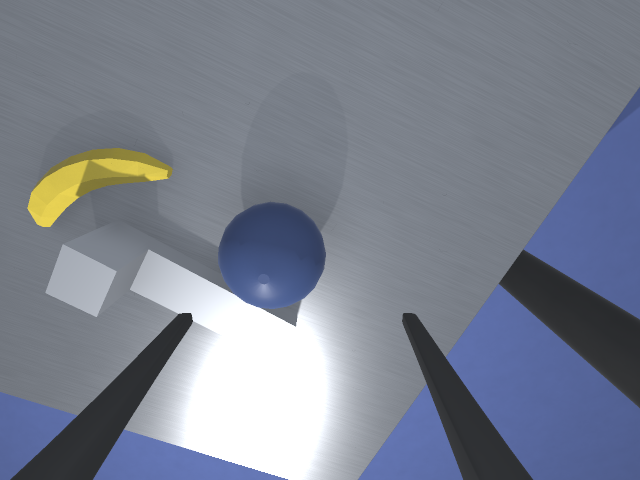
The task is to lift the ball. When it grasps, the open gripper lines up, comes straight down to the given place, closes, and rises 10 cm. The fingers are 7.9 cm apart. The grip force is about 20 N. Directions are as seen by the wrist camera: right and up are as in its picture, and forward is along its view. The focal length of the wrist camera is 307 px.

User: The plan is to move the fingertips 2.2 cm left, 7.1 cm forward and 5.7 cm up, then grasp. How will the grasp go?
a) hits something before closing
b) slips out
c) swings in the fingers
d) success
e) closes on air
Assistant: e

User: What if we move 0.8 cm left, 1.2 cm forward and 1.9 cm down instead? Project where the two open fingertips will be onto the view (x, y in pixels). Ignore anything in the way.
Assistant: [186, 354] and [376, 355]

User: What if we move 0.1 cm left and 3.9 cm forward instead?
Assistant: [223, 298] and [380, 298]

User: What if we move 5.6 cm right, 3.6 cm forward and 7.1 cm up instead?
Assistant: [334, 155] and [495, 154]

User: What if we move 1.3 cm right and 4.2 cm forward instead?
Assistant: [251, 297] and [405, 297]

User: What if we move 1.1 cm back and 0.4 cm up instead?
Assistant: [179, 314] and [410, 314]

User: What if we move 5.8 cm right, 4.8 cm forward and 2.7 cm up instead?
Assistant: [337, 243] and [486, 243]

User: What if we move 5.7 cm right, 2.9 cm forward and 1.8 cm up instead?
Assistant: [337, 264] and [505, 264]

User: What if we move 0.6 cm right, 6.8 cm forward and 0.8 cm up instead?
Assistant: [249, 276] and [382, 275]
